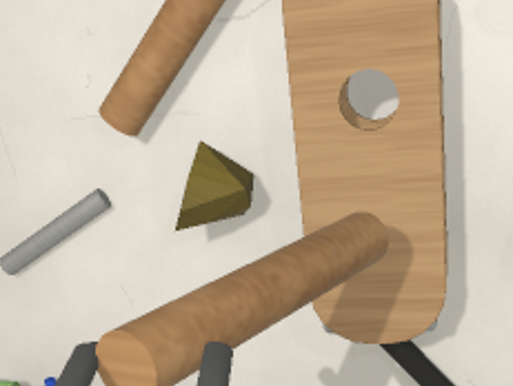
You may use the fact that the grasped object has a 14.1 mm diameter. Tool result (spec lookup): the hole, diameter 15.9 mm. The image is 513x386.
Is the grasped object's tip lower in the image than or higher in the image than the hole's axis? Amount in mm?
31.3 mm lower
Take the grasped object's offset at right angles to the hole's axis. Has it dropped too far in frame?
Yes
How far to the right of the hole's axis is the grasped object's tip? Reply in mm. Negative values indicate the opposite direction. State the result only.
2.3
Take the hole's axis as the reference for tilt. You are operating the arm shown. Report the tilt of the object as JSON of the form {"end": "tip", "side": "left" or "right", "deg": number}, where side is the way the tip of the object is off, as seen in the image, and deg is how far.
{"end": "tip", "side": "right", "deg": 20}
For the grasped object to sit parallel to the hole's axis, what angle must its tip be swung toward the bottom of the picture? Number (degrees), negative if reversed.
0
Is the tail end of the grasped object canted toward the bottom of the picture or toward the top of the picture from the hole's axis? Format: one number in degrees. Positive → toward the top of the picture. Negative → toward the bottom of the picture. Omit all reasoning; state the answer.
0
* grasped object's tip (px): (363, 238)
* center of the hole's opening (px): (368, 100)
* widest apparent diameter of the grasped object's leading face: 54 px
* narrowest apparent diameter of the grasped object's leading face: 47 px
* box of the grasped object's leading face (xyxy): [339, 211, 388, 264]
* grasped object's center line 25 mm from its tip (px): (316, 264)
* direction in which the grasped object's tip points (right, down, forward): [0.52, -0.35, 0.78]
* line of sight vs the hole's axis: 10 degrees
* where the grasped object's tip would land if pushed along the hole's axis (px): (372, 215)
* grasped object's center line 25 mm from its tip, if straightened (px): (351, 269)
